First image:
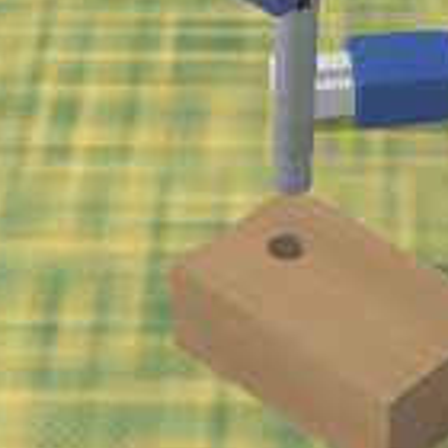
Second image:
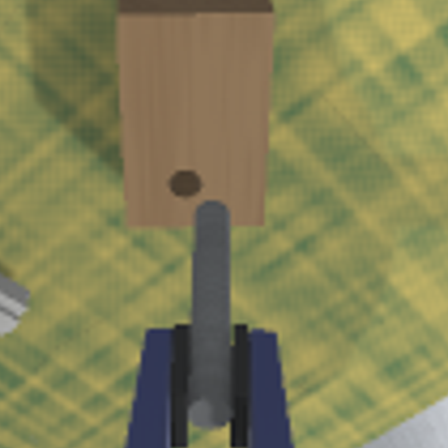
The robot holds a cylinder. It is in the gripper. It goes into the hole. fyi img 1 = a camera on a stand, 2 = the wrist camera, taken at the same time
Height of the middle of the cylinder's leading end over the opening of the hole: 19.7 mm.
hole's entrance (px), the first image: x=287, y=247
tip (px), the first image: x=291, y=182
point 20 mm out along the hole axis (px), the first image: x=284, y=153
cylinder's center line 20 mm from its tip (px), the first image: x=294, y=81
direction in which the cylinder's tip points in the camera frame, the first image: [-0.06, 0.84, 0.54]
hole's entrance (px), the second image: x=185, y=184
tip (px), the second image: x=212, y=214
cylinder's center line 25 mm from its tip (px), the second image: x=211, y=298
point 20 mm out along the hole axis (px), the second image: x=188, y=241
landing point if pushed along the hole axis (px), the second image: x=207, y=160
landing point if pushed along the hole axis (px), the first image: x=293, y=275
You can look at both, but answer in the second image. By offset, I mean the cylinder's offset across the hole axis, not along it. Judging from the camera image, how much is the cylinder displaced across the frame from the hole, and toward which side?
4.8 mm toward the right
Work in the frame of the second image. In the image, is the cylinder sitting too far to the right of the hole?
Yes
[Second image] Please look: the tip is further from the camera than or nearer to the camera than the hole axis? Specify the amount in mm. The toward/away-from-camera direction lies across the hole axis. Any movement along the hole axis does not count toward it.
5.5 mm nearer
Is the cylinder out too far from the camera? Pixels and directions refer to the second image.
No
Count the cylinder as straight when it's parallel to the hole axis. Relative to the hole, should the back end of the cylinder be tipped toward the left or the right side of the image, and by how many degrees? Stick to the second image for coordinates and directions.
Toward the right side, 3 degrees
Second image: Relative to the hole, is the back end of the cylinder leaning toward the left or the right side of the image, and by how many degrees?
Toward the left side, 3 degrees
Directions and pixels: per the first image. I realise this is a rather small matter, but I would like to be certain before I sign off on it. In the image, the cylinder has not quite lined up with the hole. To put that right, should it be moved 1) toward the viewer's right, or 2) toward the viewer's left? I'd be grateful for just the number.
2
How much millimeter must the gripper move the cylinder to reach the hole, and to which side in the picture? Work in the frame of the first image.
0.9 mm to the left
